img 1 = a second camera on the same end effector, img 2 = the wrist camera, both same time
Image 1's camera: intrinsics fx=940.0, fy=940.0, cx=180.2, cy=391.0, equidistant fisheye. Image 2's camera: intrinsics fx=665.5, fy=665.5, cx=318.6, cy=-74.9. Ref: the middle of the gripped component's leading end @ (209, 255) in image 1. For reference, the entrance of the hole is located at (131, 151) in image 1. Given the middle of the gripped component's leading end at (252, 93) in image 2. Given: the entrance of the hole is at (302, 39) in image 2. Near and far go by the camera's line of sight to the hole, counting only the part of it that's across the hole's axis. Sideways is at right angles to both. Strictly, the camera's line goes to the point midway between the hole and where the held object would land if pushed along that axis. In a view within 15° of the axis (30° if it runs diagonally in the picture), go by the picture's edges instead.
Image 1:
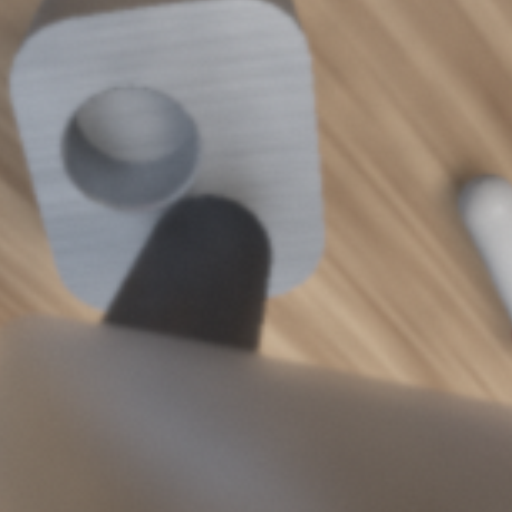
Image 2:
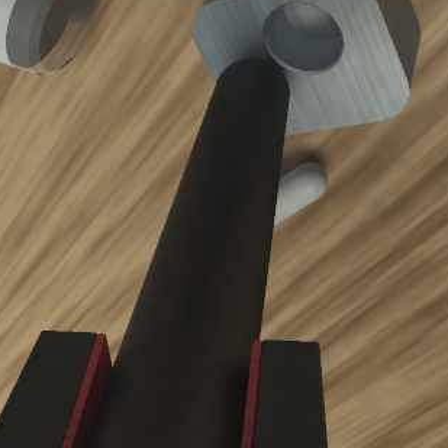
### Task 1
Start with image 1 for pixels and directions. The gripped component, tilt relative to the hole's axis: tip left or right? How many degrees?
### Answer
8 degrees right

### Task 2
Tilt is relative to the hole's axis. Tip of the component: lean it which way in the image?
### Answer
Left

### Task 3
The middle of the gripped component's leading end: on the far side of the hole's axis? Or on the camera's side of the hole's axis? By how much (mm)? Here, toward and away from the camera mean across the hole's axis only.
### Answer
15.1 mm to the far side

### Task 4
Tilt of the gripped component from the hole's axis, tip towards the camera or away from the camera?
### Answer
Away

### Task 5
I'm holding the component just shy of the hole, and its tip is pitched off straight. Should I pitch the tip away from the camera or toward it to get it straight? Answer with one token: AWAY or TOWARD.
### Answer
TOWARD

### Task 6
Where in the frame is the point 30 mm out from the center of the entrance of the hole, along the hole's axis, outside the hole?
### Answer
(118, 260)

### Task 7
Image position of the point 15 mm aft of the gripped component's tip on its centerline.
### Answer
(198, 288)

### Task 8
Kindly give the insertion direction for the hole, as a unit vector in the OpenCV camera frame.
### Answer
[0.01, -0.66, 0.75]

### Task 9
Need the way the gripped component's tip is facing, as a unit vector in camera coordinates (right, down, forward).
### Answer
[0.13, -0.44, 0.89]

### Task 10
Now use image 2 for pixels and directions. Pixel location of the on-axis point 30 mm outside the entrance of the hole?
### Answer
(265, 114)

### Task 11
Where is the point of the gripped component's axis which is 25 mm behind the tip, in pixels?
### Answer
(239, 145)

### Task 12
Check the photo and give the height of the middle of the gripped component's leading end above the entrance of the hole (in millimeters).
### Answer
5.1

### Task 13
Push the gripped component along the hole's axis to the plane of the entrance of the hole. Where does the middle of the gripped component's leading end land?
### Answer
(258, 81)

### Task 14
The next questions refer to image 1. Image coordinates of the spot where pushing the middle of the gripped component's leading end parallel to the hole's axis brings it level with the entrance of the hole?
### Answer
(209, 238)

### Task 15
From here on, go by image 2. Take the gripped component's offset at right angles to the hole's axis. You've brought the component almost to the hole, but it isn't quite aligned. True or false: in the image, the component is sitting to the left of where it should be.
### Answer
True

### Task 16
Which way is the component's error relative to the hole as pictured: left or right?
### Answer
Left
